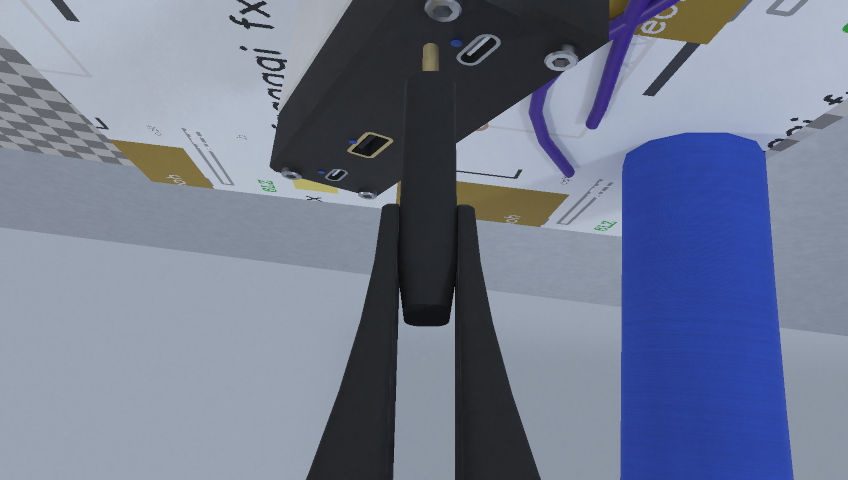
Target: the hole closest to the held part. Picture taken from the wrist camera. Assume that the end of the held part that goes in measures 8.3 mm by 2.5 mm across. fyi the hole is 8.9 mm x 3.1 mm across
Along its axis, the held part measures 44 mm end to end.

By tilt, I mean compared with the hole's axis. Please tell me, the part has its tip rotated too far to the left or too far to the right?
Too far to the left.
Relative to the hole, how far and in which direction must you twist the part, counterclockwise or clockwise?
Twist it 28° clockwise.
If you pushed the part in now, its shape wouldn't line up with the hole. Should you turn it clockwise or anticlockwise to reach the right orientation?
Turn it clockwise.
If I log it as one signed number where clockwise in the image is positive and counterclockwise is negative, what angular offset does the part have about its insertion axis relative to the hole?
-28°
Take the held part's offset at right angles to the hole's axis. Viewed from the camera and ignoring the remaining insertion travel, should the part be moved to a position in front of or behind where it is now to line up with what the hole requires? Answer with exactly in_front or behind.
behind
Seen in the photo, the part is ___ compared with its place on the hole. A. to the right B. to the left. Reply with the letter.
B
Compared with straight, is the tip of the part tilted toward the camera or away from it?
The tip is tilted 11° away from the camera.
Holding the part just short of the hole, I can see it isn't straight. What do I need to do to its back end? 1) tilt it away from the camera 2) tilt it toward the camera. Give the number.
1
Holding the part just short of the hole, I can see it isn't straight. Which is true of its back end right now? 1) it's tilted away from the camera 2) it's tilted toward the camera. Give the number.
2
